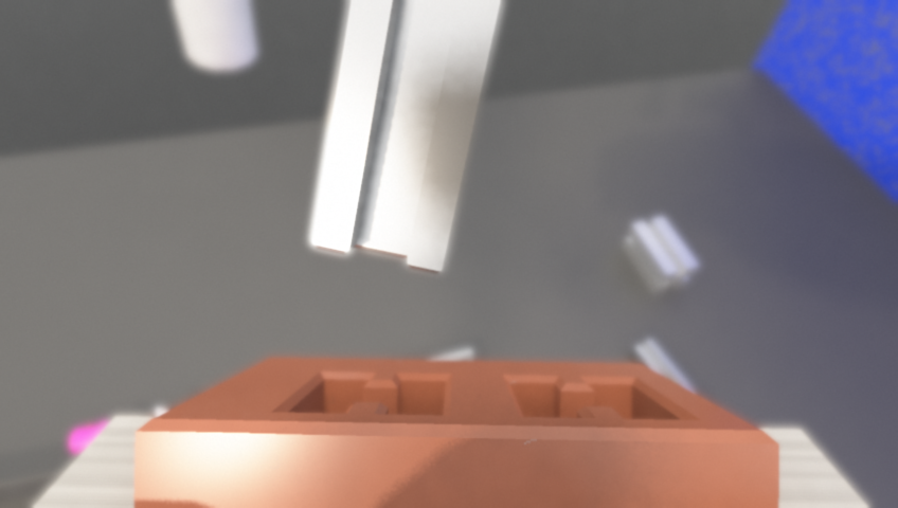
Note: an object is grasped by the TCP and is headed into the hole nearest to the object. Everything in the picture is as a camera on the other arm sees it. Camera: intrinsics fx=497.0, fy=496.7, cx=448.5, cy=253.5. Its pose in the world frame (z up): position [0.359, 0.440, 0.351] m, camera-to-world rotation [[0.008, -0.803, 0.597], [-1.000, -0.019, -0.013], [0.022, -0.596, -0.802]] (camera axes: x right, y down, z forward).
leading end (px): [387, 249]
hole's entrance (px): [375, 390]
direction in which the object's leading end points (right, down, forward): [-0.21, 0.96, 0.21]
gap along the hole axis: 18.2 mm
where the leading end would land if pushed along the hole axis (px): [385, 386]
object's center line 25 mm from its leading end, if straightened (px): [390, 62]
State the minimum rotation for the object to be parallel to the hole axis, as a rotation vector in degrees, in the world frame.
[-7, 13, 9]
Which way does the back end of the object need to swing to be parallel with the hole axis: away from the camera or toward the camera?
away
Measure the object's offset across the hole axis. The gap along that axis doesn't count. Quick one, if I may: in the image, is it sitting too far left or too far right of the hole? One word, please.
right
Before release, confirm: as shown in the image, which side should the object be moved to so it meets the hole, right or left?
Left
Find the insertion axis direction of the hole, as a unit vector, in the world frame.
[-0.81, 0.00, -0.59]
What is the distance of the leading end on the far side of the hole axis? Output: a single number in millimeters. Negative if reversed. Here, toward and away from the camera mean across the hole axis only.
1.8
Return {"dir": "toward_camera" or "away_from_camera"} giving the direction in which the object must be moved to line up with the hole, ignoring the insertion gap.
{"dir": "toward_camera"}
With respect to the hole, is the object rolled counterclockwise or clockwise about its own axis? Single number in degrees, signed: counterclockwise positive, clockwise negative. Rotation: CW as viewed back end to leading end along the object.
0
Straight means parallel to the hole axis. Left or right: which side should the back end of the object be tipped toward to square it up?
Left
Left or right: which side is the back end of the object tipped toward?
Right
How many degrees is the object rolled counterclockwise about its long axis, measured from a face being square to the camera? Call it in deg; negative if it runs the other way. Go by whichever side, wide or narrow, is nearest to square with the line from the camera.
-7
